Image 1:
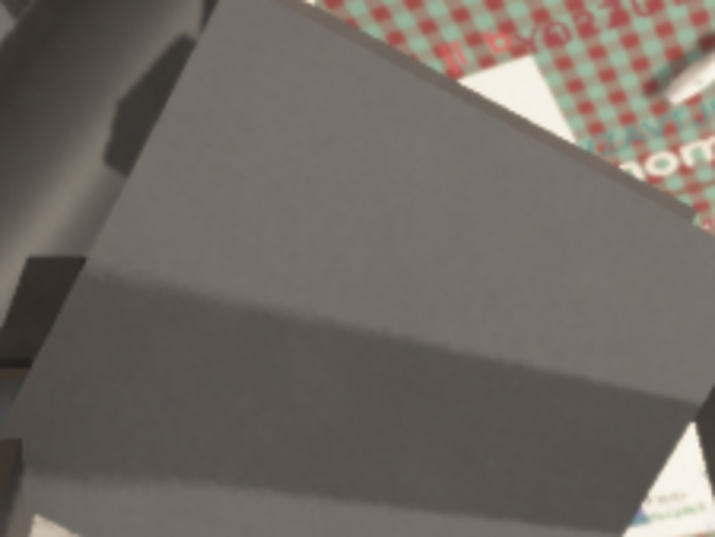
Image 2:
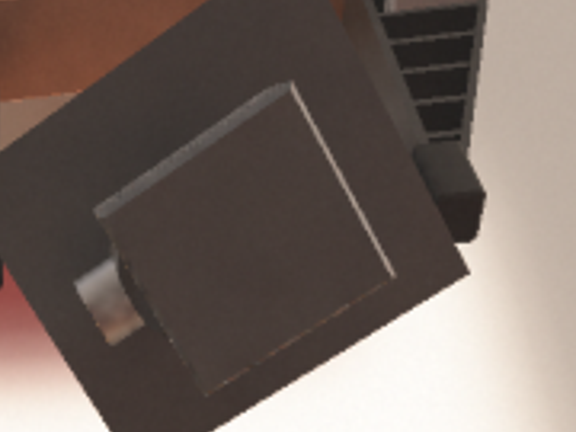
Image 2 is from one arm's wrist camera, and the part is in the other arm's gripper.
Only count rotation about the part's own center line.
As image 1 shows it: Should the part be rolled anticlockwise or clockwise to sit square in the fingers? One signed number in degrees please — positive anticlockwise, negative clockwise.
+28
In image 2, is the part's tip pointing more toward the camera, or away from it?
Toward
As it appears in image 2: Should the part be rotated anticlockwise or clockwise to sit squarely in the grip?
Clockwise
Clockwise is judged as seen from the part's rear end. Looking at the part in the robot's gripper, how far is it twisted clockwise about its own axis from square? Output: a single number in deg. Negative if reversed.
+28
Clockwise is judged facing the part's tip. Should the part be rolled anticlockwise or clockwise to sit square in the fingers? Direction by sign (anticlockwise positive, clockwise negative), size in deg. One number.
-28
